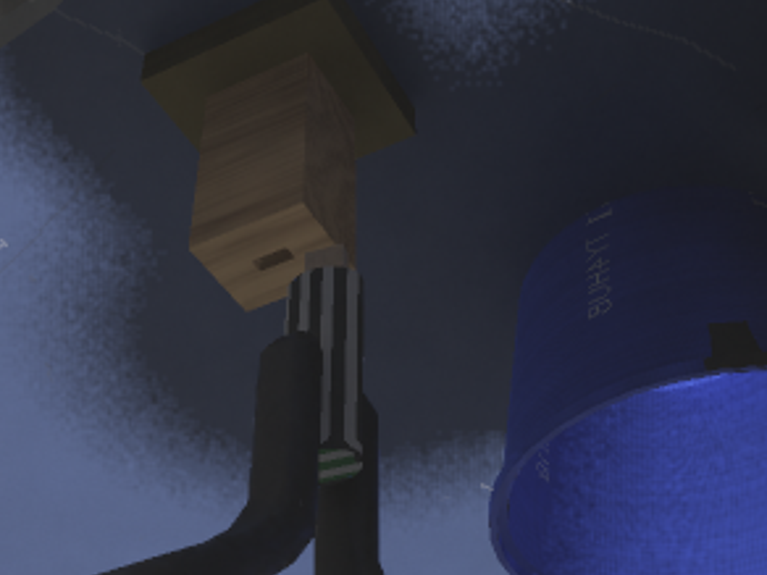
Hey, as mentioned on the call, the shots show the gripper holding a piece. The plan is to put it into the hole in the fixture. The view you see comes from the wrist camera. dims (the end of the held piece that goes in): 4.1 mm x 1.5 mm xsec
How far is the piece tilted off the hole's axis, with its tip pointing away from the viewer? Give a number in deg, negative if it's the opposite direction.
-0.1
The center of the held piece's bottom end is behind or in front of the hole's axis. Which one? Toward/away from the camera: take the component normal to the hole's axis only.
In front
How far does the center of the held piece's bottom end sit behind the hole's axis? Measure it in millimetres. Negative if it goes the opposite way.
-6.1
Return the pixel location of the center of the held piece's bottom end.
[326, 252]
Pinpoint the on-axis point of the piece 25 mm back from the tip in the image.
[319, 450]
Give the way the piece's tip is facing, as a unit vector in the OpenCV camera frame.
[-0.04, -0.74, 0.67]
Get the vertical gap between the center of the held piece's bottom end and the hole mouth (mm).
4.7 mm
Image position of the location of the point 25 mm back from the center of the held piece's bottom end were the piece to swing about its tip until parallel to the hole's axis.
[323, 450]
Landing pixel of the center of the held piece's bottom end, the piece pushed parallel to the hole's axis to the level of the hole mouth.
[327, 220]
